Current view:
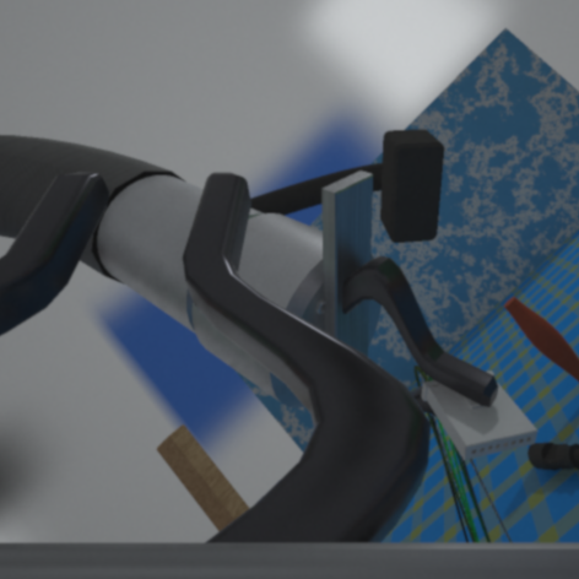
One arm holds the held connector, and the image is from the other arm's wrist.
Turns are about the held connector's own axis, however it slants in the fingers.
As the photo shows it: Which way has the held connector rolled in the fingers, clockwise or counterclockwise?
Clockwise

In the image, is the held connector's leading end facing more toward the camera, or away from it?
Toward
